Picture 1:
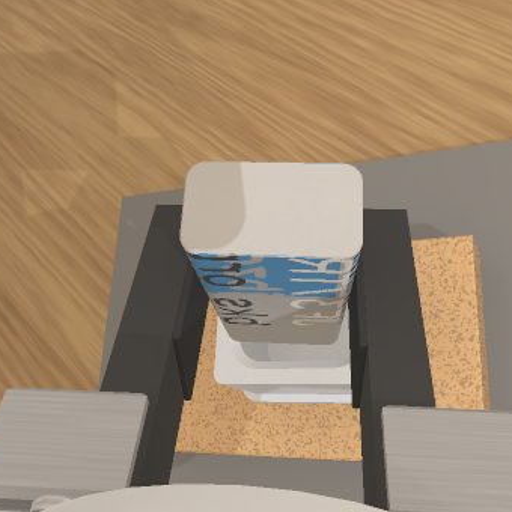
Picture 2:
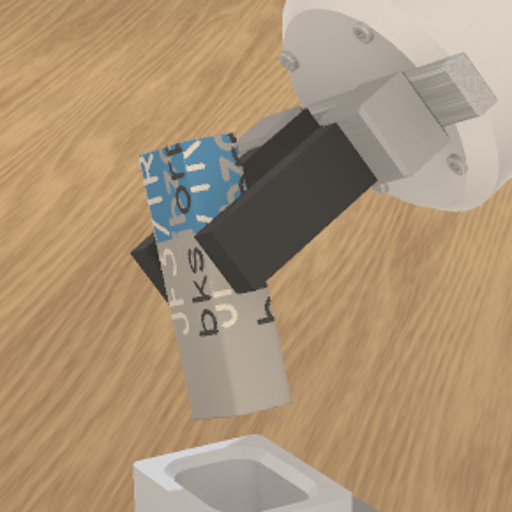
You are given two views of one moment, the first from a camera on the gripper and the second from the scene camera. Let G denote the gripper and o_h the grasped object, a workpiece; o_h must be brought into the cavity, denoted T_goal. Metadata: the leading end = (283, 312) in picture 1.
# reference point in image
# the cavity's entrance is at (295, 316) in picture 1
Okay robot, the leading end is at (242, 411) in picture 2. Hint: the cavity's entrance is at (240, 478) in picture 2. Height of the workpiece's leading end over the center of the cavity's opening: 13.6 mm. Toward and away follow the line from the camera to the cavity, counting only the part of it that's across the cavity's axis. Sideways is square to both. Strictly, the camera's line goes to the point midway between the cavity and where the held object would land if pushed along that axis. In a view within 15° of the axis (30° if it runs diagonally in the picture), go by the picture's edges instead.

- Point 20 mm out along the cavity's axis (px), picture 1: (261, 295)
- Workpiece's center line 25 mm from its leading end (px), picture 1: (279, 277)
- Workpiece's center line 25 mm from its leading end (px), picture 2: (217, 292)
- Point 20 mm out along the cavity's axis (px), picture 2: (237, 387)
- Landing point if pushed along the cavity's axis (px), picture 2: (244, 472)
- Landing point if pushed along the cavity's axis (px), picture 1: (305, 325)
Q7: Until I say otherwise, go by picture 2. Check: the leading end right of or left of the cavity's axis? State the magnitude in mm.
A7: 0.8 mm right
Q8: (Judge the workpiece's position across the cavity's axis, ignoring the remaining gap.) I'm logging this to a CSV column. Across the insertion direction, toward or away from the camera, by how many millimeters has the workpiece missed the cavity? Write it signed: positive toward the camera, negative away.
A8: -3.2
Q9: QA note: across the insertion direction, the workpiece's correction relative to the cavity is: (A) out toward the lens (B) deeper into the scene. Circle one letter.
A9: A
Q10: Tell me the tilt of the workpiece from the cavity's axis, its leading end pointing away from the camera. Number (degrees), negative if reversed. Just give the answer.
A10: -17.6
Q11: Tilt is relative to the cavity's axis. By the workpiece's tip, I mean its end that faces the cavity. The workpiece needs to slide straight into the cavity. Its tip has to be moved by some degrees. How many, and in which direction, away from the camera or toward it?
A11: 17.6 degrees, away from the camera.
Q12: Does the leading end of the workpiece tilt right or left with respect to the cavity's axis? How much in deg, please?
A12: 10.2 deg right
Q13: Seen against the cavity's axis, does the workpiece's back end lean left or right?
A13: Left
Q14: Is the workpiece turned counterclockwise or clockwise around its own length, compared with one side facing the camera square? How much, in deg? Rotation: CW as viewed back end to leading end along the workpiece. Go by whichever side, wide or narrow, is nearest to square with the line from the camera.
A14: 25.9 deg counterclockwise
